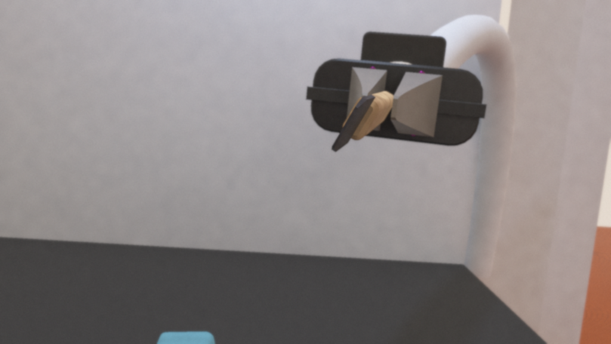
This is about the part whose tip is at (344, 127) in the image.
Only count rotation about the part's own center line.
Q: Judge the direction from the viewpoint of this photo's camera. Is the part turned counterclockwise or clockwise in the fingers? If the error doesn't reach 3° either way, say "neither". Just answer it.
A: Clockwise

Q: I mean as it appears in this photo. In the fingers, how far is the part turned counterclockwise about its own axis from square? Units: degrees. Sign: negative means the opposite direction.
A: -25

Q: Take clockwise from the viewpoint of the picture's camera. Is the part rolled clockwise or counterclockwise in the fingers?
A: Clockwise

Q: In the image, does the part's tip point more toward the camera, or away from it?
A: Toward

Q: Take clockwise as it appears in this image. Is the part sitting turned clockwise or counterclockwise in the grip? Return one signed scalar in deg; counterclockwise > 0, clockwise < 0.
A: -25
